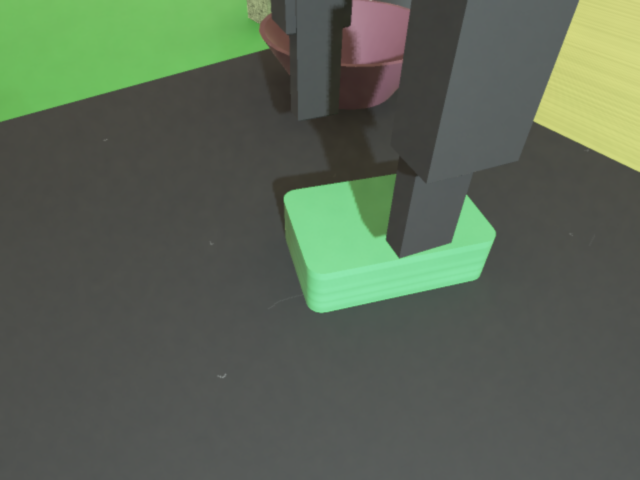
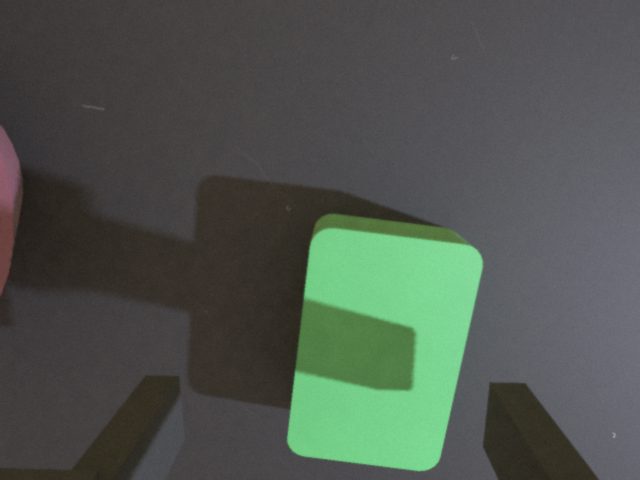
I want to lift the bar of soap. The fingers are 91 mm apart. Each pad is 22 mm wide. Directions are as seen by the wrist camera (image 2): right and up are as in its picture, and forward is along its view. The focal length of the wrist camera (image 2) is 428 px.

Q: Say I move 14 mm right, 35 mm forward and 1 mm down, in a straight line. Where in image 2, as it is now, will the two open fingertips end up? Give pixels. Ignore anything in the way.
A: (248, 373) and (486, 378)

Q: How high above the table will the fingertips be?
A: 7 mm

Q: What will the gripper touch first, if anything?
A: Nothing

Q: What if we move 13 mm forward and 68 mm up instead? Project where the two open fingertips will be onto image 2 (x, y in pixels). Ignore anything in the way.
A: (196, 189) and (469, 190)

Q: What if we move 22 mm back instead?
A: (155, 439) and (519, 448)

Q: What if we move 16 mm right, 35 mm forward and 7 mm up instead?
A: (254, 352) and (492, 356)
